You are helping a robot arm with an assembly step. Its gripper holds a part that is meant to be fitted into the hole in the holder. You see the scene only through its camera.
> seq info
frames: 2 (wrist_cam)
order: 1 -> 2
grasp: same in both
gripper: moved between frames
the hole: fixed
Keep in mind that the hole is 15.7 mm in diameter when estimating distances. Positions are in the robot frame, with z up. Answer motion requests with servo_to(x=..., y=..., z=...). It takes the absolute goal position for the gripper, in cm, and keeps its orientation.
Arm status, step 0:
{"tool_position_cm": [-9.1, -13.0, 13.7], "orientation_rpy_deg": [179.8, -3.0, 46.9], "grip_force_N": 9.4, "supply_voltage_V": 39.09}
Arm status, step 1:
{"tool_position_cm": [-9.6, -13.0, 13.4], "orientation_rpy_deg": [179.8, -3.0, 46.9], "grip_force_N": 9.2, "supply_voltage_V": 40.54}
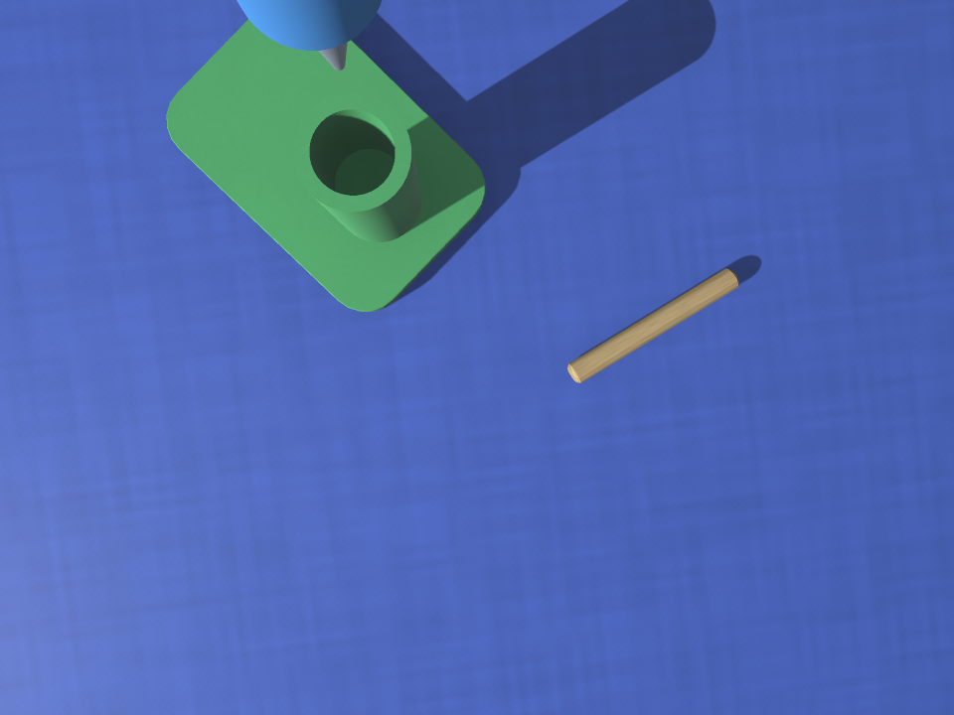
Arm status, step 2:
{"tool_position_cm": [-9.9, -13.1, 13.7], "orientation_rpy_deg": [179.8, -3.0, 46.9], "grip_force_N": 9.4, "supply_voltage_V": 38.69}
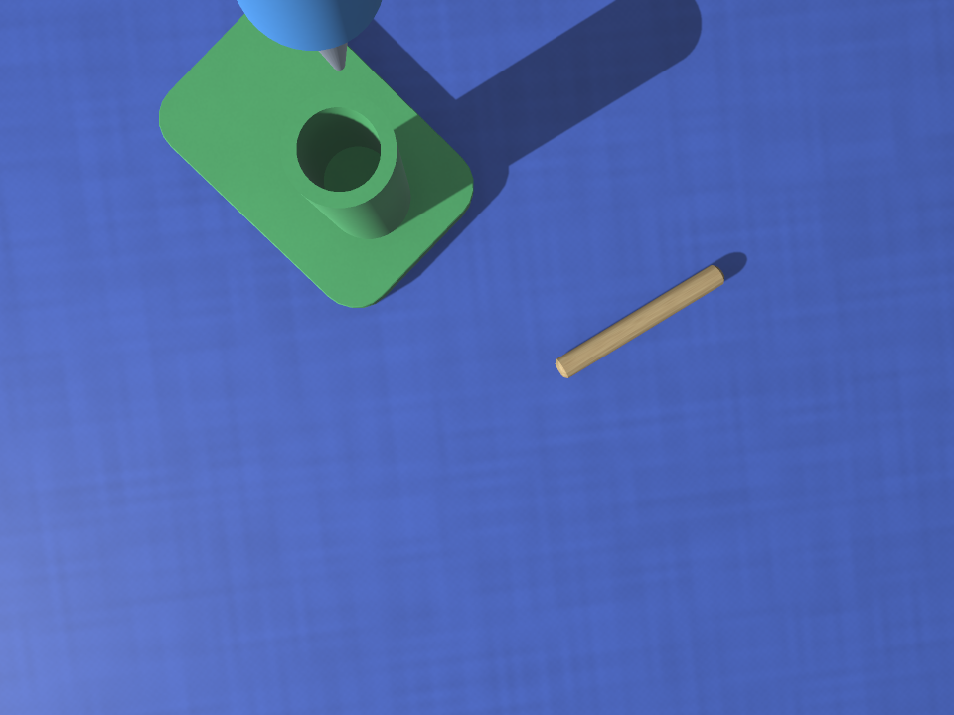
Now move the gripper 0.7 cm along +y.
servo_to(x=-9.9, y=-12.4, z=13.7)
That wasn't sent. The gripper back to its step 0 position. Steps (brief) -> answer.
Now at [-9.9, -13.1, 13.7]
Move by [0.8, 0.1, 0.0]
x: -9.9 + 0.8 = -9.1
y: -13.1 + 0.1 = -13.0
z: 13.7 + 0.0 = 13.7
Answer: servo_to(x=-9.1, y=-13.0, z=13.7)
